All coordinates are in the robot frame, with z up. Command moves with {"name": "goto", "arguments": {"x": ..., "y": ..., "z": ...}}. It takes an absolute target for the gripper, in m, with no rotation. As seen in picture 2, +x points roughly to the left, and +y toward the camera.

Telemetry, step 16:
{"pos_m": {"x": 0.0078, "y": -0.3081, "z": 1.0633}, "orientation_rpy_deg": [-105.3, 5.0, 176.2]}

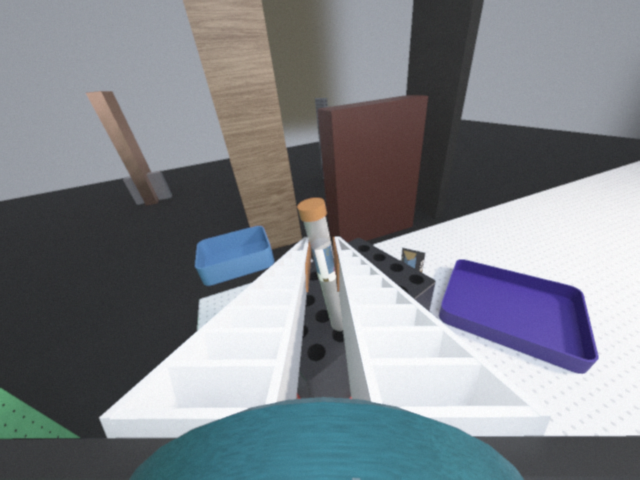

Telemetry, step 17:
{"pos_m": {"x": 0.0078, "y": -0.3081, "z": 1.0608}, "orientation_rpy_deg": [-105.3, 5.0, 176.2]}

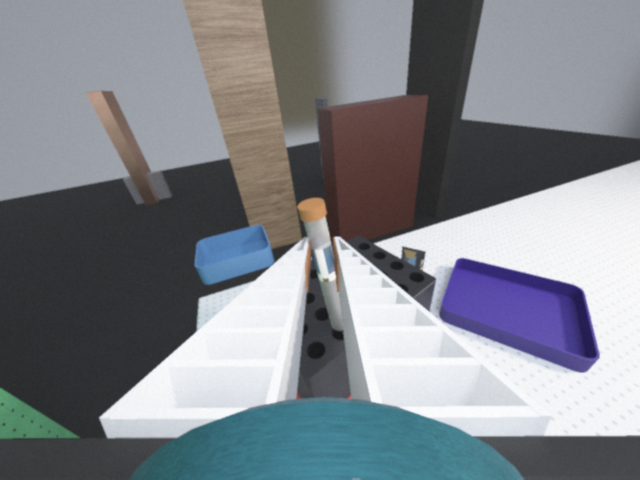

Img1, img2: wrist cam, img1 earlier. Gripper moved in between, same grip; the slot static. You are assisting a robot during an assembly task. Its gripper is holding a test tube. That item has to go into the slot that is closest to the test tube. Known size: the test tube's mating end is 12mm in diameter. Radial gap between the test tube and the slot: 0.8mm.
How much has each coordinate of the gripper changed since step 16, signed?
{"x": 0.0000, "y": 0.0000, "z": -0.0025}
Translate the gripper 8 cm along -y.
{"name": "goto", "arguments": {"x": 0.0078, "y": -0.3881, "z": 1.0608}}
